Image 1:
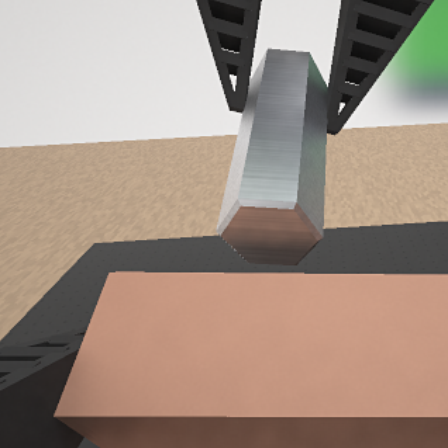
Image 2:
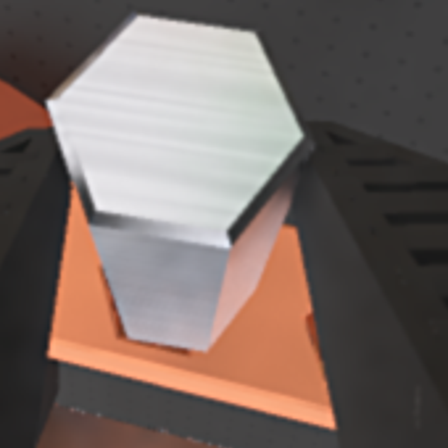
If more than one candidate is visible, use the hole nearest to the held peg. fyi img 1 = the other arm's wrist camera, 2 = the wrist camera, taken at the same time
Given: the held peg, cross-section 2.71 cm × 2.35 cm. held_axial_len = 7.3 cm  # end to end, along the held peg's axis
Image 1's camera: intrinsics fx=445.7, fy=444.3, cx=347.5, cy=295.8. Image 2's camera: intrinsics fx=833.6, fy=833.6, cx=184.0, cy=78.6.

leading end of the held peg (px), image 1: (269, 238)
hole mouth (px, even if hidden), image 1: (250, 314)
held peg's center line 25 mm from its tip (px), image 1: (277, 173)
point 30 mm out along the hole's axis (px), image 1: (263, 220)
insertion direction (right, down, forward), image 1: [0.00, 0.82, -0.57]
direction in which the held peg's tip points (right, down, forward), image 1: [0.01, 0.82, -0.58]
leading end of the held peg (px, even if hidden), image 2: (178, 278)
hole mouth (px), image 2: (168, 283)
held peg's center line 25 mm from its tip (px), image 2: (179, 242)
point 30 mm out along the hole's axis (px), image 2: (167, 246)
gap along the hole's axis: 21.2 mm
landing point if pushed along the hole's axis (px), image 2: (178, 300)
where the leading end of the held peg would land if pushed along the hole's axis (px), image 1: (260, 307)

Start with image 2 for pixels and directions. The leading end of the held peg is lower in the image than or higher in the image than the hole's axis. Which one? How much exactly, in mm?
lower, 3.4 mm

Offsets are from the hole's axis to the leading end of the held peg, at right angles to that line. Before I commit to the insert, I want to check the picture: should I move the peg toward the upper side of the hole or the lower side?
Move it toward the upper side in the picture.

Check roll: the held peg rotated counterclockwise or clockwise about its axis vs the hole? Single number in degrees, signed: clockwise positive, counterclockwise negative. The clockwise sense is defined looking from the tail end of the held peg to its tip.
-4

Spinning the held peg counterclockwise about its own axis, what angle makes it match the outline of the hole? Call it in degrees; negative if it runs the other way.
-4
